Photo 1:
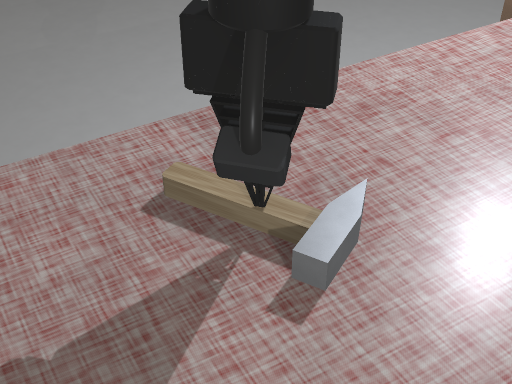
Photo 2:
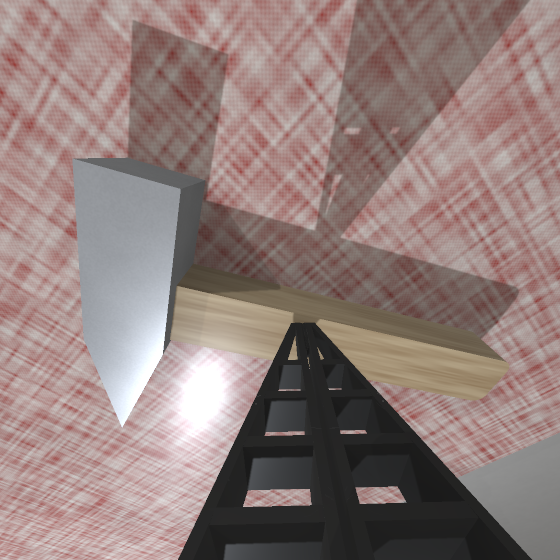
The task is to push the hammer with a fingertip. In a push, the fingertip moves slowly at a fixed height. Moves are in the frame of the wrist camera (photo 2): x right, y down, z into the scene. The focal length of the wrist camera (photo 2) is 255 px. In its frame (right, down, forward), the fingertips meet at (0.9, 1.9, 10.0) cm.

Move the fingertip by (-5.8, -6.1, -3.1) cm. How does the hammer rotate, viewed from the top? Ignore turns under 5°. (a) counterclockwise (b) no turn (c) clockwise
a
